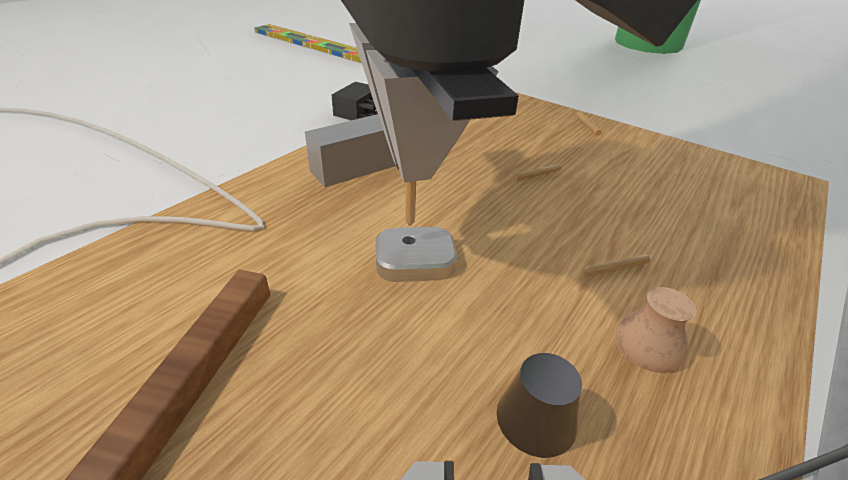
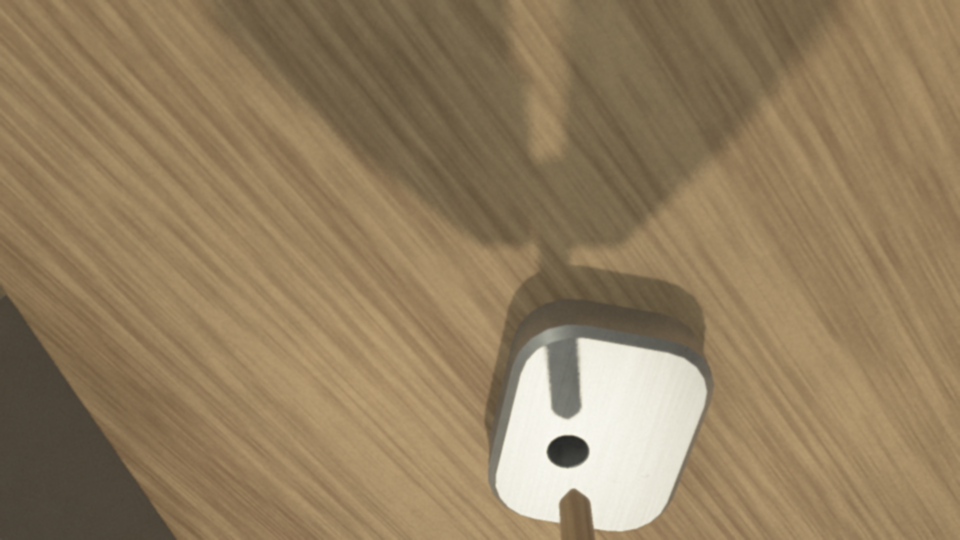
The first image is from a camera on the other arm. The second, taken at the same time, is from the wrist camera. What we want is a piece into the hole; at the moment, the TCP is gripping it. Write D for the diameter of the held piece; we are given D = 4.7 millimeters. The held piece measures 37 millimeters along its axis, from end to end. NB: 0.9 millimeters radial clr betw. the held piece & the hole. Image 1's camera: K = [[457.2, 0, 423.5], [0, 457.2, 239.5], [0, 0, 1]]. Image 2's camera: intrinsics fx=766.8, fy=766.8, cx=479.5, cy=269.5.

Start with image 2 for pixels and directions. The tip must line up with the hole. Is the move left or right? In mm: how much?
0 mm
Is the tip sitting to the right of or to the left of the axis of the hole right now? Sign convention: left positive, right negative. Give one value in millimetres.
0
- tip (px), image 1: [410, 225]
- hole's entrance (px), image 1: [409, 240]
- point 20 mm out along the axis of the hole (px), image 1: [409, 206]
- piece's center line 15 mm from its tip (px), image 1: [410, 198]
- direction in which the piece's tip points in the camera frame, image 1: [-0.04, 0.78, 0.62]
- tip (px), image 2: [573, 491]
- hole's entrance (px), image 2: [568, 451]
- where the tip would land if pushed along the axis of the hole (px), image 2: [569, 450]
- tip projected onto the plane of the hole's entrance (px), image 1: [409, 240]
